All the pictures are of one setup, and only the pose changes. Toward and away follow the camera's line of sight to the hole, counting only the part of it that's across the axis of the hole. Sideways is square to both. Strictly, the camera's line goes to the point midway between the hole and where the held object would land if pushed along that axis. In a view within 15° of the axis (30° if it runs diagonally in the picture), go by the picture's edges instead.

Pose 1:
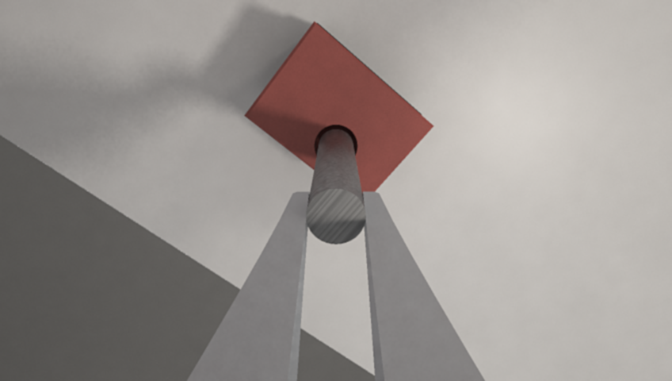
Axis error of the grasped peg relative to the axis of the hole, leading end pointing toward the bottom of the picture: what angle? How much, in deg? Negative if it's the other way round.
0
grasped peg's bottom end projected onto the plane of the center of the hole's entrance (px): (335, 146)
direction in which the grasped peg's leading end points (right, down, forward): [0.00, -0.32, 0.95]

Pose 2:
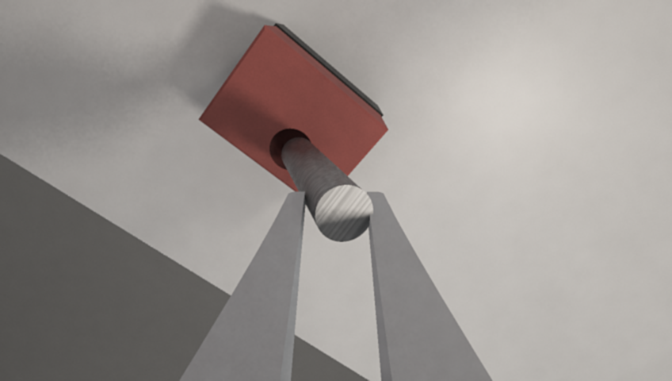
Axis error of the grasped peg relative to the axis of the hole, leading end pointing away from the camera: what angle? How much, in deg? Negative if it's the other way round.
+9
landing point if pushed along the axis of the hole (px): (299, 153)
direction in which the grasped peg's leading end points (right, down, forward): [-0.23, -0.27, 0.94]

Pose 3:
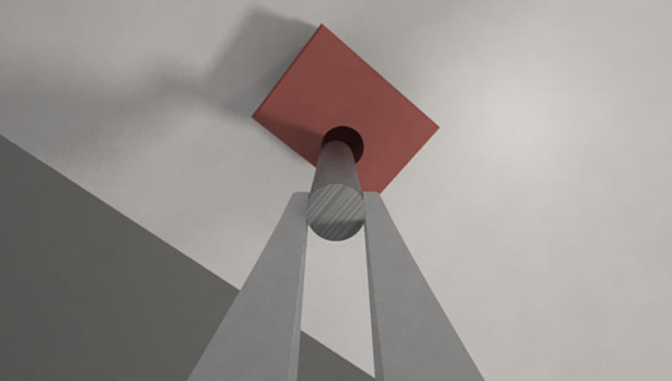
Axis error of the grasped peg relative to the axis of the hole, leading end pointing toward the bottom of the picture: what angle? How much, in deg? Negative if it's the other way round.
+3
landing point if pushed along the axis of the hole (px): (336, 157)
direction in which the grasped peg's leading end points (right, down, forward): [0.00, -0.25, 0.97]

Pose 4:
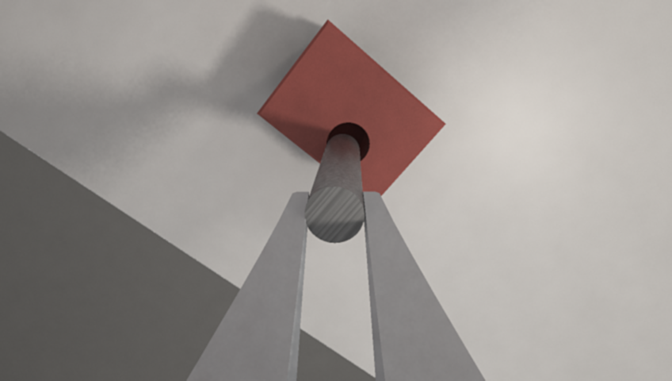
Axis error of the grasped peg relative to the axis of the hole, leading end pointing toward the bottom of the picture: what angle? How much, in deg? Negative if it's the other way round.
0
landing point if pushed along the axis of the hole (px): (342, 150)
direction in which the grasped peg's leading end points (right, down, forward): [0.04, -0.29, 0.96]

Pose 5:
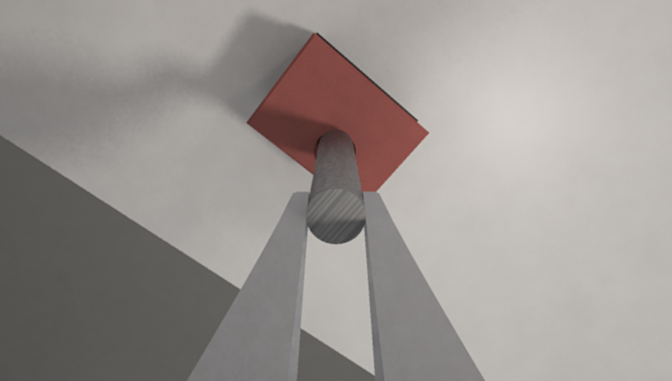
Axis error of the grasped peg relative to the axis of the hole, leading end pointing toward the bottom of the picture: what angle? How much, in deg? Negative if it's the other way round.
0
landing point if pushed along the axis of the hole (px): (335, 143)
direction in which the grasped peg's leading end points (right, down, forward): [0.00, -0.32, 0.95]

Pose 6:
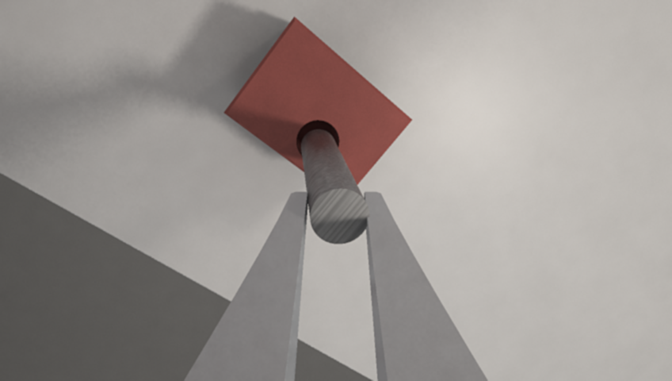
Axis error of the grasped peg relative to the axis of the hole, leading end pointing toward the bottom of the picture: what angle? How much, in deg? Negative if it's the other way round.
0
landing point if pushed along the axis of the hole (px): (318, 145)
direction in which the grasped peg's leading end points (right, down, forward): [-0.11, -0.32, 0.94]

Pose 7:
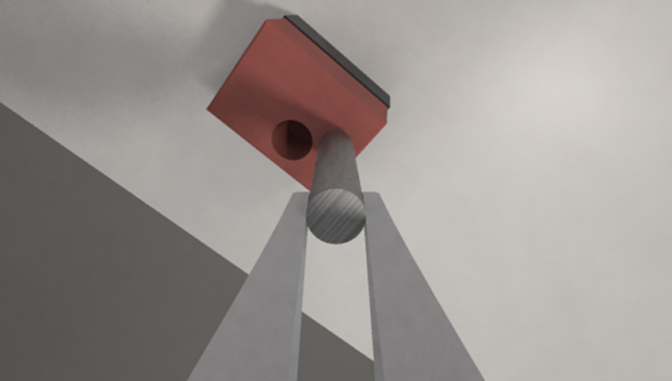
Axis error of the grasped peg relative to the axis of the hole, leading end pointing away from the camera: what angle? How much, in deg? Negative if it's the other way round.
+8
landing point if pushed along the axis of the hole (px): (337, 142)
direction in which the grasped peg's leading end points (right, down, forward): [0.00, -0.32, 0.95]

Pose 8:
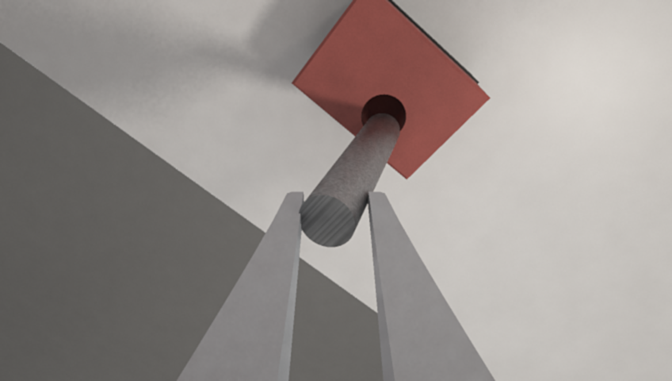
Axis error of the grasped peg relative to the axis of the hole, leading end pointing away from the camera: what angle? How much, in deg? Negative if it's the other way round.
-1
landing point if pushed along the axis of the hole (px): (382, 129)
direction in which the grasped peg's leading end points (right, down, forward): [0.28, -0.41, 0.87]
